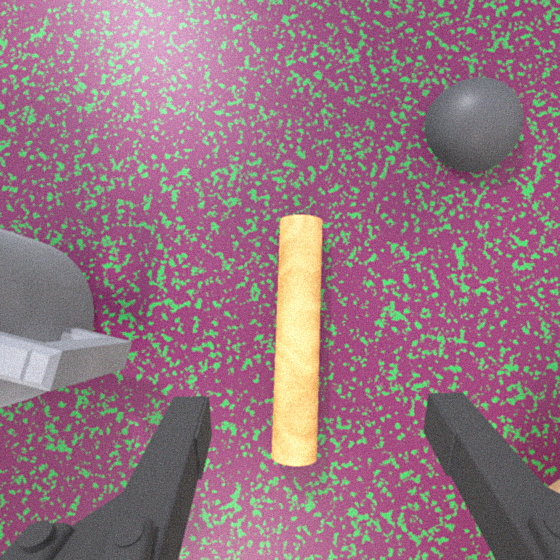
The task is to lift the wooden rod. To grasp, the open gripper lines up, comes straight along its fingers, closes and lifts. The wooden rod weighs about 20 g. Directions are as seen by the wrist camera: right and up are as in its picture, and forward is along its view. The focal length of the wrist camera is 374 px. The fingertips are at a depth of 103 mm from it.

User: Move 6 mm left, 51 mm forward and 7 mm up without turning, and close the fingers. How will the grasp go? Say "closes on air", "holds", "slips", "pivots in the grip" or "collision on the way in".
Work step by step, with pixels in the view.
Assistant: Open fingertips: [219, 353] and [363, 351]
Their height above the table: 27 mm
Way in: clear.
Between the pads: nothing. They close 5 mm short of it.
Answer: closes on air
